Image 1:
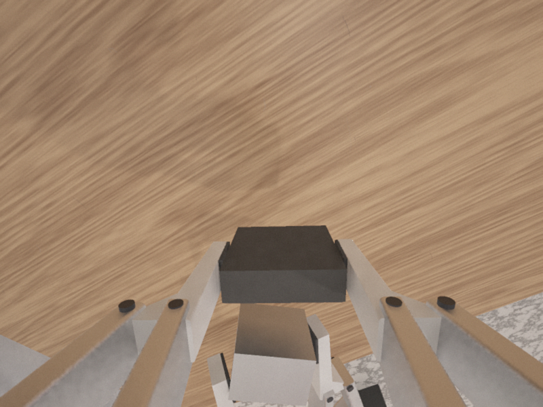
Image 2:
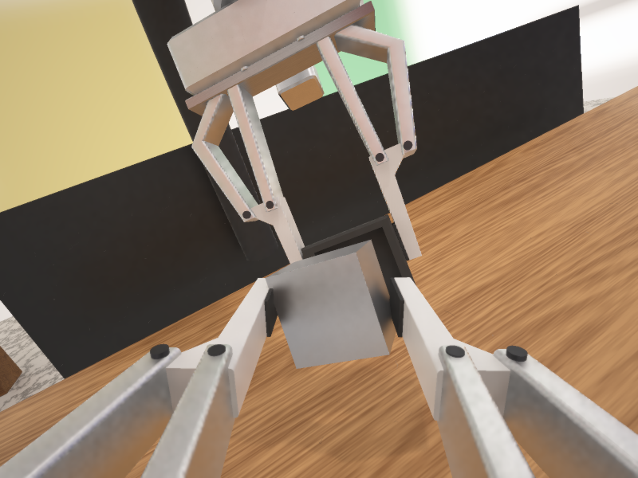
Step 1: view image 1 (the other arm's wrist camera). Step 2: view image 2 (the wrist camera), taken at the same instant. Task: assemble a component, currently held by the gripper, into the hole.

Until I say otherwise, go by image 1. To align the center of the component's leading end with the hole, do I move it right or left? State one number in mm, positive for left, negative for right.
-5.9
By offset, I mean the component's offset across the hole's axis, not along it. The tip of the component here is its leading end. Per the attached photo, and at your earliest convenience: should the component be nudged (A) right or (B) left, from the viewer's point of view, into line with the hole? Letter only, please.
A
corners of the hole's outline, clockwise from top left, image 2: (314, 252), (382, 226), (409, 296), (340, 319)
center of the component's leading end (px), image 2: (344, 291)
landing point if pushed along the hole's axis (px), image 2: (350, 277)
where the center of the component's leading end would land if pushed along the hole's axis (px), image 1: (272, 275)
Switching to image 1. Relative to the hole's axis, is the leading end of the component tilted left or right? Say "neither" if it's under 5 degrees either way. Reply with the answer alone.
right
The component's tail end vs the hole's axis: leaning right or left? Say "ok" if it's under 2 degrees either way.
left
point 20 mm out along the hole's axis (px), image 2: (358, 282)
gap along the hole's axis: 30.8 mm
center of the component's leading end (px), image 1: (274, 328)
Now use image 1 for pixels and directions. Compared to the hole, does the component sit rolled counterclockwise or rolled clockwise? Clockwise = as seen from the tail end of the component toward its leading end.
clockwise
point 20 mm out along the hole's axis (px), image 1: (284, 309)
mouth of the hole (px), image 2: (360, 274)
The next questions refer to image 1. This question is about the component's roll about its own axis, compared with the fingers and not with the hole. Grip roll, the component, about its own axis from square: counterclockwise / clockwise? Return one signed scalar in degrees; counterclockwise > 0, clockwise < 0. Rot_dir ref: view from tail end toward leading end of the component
18.7
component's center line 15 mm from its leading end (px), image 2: (334, 302)
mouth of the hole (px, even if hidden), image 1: (284, 275)
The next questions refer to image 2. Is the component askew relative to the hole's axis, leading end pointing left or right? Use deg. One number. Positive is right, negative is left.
9.1
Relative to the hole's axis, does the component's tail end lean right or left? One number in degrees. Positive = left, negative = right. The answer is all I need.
9.1
